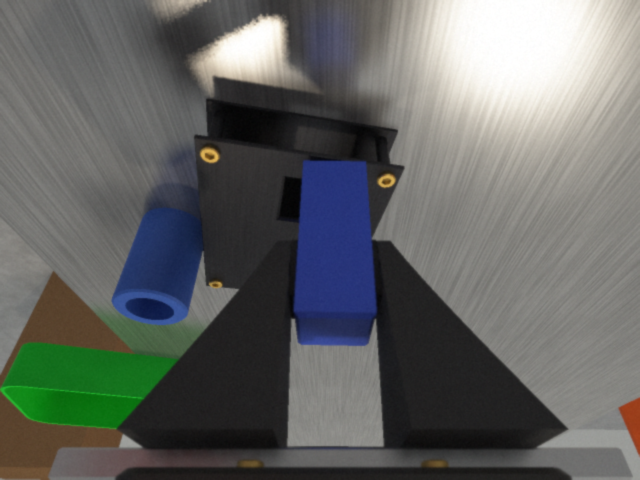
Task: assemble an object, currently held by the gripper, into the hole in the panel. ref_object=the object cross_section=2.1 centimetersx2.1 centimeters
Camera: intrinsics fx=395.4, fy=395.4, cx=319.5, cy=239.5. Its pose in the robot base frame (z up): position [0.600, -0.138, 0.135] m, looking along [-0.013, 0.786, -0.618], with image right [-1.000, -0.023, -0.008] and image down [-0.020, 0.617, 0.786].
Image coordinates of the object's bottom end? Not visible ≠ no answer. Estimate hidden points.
(333, 180)

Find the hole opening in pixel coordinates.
(310, 203)

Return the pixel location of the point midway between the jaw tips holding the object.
(333, 253)

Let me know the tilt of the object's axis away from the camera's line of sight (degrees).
46°

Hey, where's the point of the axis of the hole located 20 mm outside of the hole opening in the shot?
(309, 242)

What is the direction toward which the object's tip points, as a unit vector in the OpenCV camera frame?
[0.02, -0.81, 0.59]

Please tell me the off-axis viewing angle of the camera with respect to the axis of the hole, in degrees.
47°

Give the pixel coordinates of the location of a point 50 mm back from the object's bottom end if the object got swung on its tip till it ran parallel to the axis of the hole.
(336, 304)

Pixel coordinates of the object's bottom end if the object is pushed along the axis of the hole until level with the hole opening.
(333, 168)

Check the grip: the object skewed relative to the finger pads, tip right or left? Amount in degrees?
Right, 1°

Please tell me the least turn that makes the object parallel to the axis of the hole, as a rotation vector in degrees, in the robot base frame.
[2, -1, 0]

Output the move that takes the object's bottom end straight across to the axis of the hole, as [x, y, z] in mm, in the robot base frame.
[8.2, 19.2, 0.0]

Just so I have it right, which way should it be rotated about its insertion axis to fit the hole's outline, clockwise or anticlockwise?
Clockwise

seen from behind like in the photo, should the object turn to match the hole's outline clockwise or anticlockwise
clockwise

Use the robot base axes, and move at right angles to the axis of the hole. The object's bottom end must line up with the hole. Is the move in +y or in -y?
+y

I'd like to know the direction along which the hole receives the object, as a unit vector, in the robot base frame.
[0.00, 0.00, -1.00]

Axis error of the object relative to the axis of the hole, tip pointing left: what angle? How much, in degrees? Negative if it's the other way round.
-1

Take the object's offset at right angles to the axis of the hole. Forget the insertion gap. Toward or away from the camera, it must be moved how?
Away from the camera

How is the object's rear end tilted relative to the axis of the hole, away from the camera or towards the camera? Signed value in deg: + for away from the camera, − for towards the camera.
2
